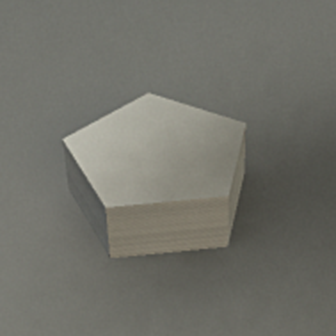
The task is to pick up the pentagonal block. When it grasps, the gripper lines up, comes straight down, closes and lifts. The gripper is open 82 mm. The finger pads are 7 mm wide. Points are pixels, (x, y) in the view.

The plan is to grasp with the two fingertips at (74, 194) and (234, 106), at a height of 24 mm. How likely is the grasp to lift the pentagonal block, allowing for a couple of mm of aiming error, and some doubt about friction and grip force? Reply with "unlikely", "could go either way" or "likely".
could go either way
